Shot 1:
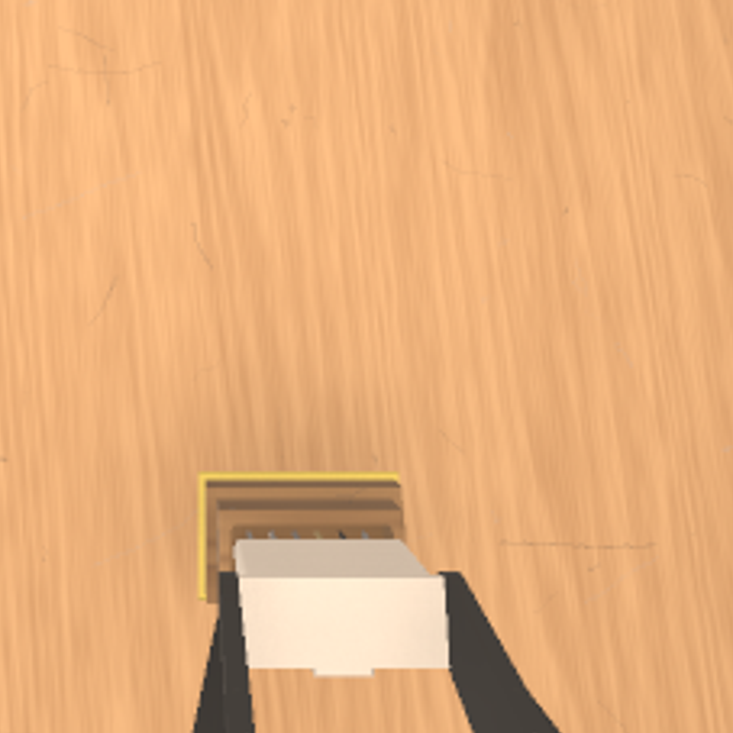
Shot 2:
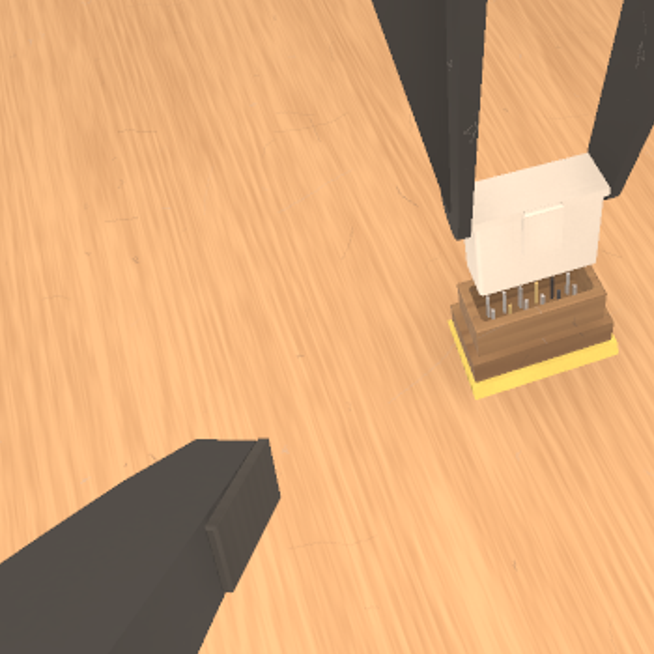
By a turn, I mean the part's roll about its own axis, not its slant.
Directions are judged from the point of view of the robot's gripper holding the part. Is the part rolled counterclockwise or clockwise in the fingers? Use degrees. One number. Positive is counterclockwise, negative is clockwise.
0
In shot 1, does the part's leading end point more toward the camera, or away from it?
away
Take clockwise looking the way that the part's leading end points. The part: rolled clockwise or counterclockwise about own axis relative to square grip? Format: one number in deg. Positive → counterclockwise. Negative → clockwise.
0
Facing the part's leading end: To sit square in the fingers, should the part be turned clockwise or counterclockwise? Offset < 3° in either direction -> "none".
none
